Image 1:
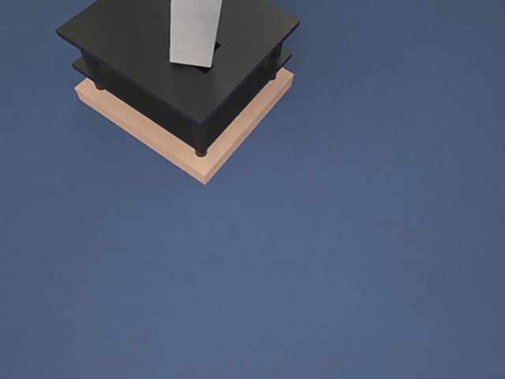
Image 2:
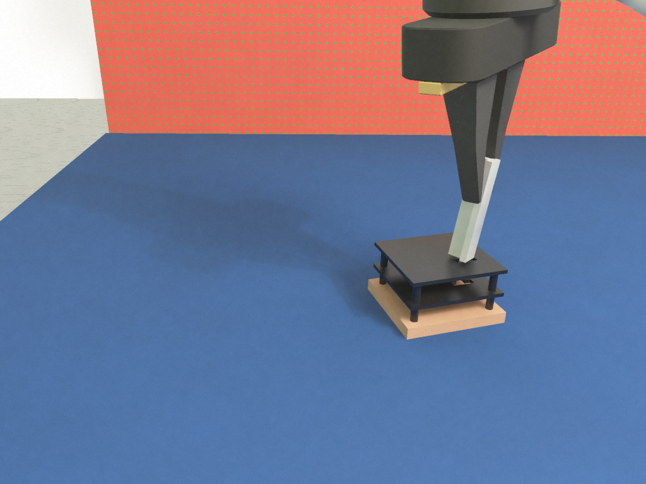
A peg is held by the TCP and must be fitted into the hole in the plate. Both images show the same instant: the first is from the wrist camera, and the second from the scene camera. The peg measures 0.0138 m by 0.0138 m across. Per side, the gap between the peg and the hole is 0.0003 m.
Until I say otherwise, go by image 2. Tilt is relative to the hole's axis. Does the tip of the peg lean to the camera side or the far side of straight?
It leans to the camera side, by 5.1°.
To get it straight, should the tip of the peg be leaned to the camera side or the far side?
Lean it 5.1° to the far side.
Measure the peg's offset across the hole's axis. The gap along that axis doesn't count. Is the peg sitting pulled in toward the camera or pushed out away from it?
Pulled in toward the camera, 3.4 mm.
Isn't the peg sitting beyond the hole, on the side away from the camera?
No
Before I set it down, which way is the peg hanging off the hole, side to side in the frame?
Left
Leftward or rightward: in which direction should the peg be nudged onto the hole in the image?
Rightward
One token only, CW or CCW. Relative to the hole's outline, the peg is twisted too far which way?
CCW
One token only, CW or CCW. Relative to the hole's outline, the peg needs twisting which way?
CW
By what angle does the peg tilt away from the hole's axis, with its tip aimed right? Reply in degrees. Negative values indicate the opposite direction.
-7.0
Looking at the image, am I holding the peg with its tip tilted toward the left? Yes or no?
Yes
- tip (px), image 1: (191, 48)
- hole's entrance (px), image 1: (202, 52)
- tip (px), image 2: (459, 256)
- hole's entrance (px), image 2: (461, 256)
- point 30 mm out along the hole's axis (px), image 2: (467, 213)
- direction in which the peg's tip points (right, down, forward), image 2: [-0.15, 0.92, 0.37]
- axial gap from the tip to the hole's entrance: 1.6 mm
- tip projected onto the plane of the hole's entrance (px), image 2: (459, 258)
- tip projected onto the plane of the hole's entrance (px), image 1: (191, 51)
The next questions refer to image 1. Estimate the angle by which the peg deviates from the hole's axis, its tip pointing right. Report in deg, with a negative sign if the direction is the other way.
-6.8
